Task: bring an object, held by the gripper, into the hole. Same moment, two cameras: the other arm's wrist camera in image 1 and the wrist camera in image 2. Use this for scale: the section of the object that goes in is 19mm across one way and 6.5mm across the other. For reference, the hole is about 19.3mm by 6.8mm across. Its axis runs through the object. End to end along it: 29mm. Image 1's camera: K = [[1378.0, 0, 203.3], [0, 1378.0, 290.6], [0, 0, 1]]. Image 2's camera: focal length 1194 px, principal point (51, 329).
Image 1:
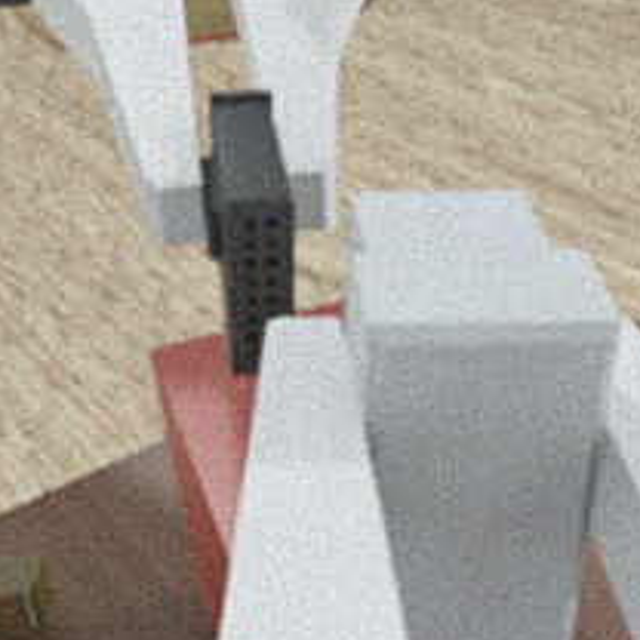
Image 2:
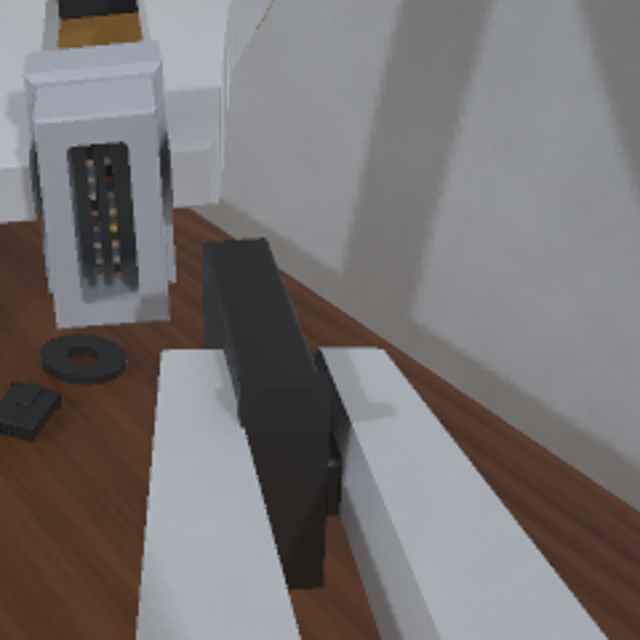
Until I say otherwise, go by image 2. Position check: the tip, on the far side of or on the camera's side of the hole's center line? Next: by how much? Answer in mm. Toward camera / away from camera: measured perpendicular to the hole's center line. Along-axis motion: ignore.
5.9 mm to the far side
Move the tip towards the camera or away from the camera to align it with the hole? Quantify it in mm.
5.9 mm towards
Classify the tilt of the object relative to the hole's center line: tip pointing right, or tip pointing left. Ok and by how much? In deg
1.5° left
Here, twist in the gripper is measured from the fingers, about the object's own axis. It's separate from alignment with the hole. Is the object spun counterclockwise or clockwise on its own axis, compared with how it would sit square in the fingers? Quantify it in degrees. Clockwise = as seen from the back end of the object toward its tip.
4.1° counterclockwise
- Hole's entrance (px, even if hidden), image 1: (424, 330)
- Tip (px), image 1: (261, 291)
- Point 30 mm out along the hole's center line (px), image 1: (379, 179)
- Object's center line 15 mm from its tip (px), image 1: (250, 225)
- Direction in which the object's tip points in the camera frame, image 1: [0.04, 0.46, -0.89]
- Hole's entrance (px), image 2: (104, 225)
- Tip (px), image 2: (235, 322)
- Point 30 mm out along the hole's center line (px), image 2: (108, 355)
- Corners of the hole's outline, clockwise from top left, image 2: (65, 147), (128, 141), (140, 299), (82, 304)
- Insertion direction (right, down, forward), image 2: [0.03, -0.47, 0.88]
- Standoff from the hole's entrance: 16.1 mm
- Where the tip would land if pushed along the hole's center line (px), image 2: (219, 257)
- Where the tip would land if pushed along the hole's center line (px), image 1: (271, 383)
